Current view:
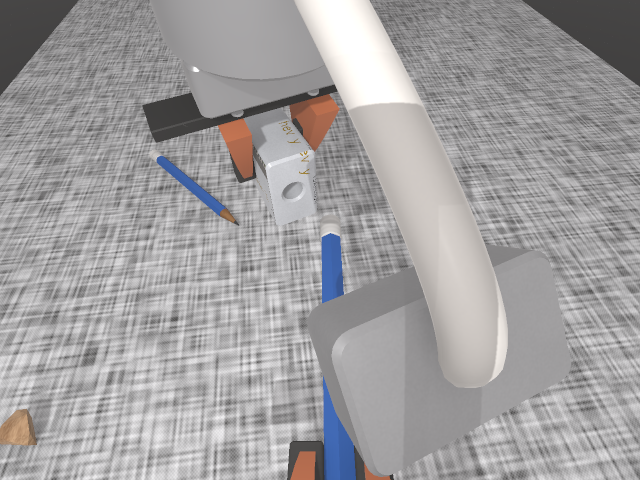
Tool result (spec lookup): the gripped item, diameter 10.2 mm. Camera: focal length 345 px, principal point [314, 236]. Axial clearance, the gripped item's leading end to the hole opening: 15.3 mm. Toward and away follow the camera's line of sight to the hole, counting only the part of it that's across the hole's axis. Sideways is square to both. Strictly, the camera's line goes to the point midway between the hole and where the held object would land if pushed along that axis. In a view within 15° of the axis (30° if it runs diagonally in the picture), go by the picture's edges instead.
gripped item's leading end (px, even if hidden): [330, 220]
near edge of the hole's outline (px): [289, 186]
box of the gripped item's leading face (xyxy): [322, 214, 338, 226]
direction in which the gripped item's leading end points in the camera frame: [0.01, -0.71, 0.70]
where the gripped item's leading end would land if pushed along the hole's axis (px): [317, 201]

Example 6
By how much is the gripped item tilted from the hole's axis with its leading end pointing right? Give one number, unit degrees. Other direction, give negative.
21

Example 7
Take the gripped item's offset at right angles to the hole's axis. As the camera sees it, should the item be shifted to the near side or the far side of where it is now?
the near side

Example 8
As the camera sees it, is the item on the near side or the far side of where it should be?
the far side

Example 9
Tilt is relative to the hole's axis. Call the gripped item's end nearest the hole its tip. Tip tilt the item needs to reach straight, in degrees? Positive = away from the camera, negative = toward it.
-15°
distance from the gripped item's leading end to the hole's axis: 17.3 mm
